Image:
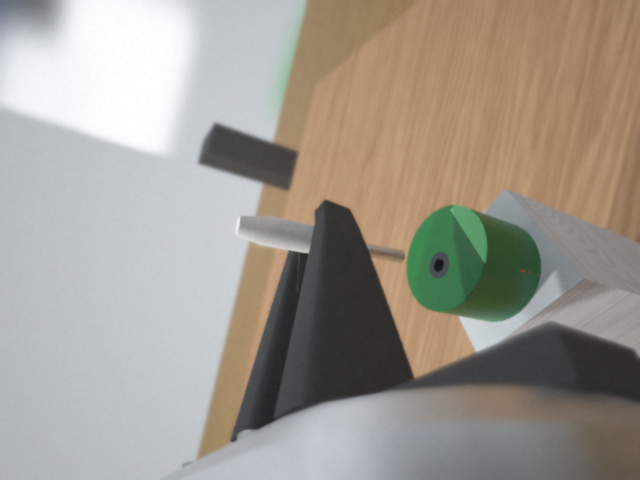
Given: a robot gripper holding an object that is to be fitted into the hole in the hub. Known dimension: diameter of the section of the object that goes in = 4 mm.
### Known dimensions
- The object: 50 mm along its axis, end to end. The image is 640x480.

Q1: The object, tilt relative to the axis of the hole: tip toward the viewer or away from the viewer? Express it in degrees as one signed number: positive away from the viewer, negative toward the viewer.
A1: -3.8
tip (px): (402,257)
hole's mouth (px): (438,265)
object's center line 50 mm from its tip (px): (238,225)
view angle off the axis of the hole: 48.0°
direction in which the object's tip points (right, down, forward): [0.92, 0.18, 0.34]
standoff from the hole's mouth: 14.8 mm
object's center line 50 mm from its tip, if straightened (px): (242,215)
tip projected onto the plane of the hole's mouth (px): (439,266)
